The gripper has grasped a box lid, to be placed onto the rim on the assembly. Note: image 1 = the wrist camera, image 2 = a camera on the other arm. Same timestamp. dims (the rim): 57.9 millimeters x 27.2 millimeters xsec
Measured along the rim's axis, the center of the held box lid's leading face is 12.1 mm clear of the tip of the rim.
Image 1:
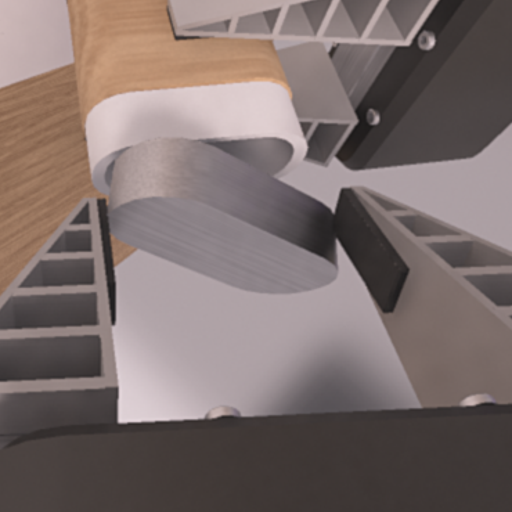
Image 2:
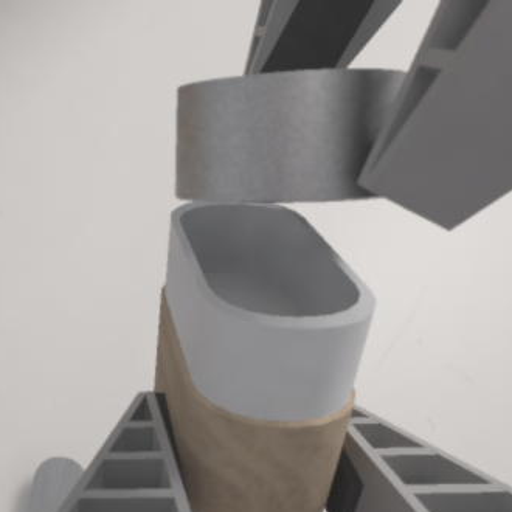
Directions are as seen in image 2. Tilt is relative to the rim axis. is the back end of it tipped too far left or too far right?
left
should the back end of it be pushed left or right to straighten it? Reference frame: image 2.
right
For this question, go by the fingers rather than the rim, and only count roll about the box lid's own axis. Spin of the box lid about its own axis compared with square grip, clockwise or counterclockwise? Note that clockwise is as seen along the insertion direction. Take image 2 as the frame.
clockwise
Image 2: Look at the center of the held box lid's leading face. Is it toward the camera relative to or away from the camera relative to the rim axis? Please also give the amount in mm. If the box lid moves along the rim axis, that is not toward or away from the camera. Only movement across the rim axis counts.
1.8 mm toward
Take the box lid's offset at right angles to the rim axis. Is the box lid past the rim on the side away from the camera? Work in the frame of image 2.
No
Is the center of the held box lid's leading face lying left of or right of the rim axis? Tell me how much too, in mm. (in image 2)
5.7 mm right
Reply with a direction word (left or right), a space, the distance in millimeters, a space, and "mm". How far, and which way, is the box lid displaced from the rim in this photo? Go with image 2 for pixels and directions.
right 5.7 mm
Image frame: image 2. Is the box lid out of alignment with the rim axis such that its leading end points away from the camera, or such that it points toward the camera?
toward
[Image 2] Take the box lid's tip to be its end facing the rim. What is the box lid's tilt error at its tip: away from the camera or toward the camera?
The tip is off by 14° toward the camera.
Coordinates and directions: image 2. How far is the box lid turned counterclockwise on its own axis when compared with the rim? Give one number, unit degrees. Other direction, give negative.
-31
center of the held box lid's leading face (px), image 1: x=225, y=196
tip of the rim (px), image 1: x=198, y=167
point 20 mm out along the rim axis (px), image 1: x=214, y=234
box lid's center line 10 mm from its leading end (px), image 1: x=223, y=232
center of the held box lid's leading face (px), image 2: x=304, y=190
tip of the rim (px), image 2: x=258, y=250
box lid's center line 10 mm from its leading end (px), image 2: x=309, y=125
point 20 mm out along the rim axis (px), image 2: x=277, y=135
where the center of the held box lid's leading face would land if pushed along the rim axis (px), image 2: x=291, y=257
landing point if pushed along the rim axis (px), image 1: x=215, y=156
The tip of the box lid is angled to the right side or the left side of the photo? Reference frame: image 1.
It is angled to the right side.
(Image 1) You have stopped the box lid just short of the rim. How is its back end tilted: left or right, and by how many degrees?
Left, 15°
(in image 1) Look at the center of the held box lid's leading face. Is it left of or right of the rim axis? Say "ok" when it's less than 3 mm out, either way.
right
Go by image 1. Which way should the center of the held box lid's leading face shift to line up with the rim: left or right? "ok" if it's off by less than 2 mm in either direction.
left
